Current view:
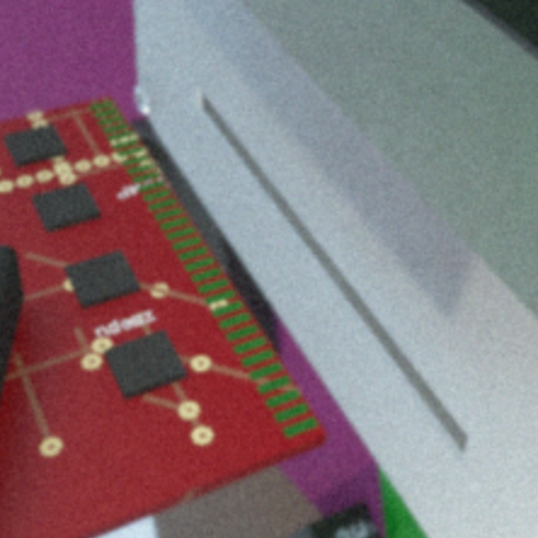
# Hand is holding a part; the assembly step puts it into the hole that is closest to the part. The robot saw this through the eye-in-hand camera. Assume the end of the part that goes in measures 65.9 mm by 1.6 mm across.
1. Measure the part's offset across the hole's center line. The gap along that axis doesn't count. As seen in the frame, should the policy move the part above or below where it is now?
Below

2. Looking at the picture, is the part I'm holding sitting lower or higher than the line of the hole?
higher

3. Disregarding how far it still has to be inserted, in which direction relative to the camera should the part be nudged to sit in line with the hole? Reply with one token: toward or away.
toward
